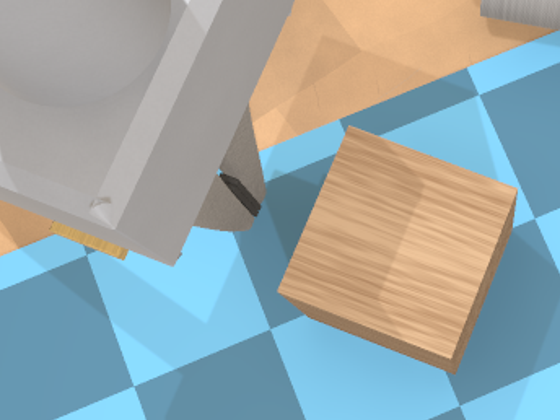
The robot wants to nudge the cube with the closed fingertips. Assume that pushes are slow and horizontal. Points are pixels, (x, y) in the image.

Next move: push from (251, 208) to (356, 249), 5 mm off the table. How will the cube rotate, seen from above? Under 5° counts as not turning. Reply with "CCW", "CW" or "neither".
neither
